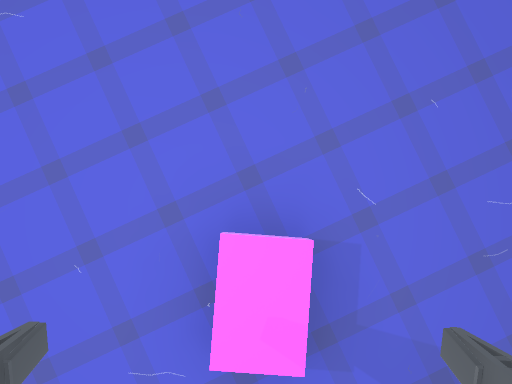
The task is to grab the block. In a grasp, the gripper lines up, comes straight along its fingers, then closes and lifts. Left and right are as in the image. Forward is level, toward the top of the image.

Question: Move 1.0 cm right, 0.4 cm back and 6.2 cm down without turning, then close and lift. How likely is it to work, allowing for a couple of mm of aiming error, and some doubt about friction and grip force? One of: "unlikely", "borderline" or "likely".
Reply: likely

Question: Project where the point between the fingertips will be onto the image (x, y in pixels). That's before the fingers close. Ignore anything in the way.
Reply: (270, 306)

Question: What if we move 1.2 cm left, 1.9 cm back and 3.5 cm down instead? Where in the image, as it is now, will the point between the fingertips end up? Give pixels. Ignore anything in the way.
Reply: (210, 366)
